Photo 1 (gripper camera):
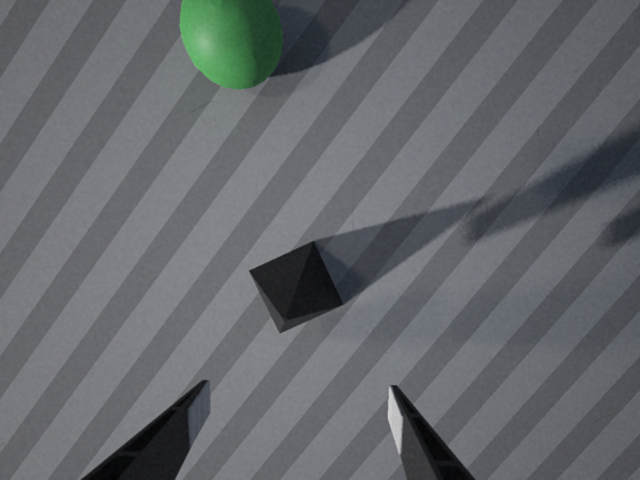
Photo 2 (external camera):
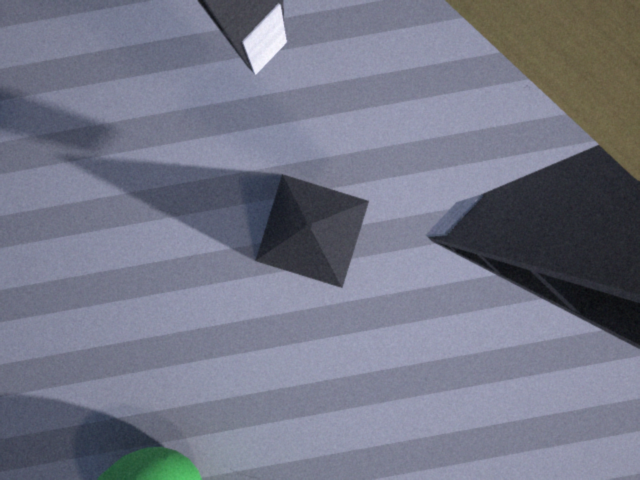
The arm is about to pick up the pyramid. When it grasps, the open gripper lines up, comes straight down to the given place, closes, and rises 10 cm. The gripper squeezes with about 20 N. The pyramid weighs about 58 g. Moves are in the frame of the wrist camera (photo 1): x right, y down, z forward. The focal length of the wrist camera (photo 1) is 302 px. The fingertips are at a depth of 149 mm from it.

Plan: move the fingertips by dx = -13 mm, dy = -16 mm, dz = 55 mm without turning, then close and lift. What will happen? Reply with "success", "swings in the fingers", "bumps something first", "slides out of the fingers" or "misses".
slides out of the fingers
